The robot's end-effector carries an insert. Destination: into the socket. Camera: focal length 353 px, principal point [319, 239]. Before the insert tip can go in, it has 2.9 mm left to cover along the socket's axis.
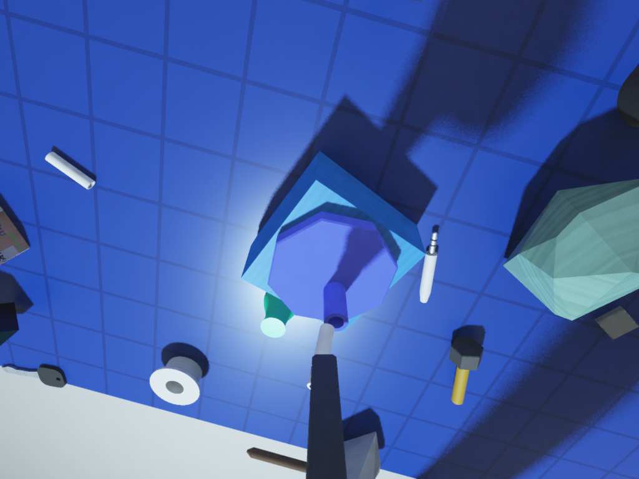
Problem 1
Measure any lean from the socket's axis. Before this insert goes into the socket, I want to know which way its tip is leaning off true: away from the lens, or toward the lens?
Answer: Toward the lens
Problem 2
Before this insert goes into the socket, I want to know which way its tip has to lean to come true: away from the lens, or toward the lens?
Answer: Away from the lens
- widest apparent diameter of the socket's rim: 16 px
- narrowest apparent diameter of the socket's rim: 12 px
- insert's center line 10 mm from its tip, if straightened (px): [327, 345]
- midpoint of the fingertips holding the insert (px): [324, 368]
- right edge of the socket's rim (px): [344, 322]
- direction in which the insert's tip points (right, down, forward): [0.19, -0.65, 0.74]
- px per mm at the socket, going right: 2.3
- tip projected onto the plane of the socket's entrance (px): [327, 323]
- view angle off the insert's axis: 55.8°
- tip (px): [327, 327]
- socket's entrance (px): [336, 322]
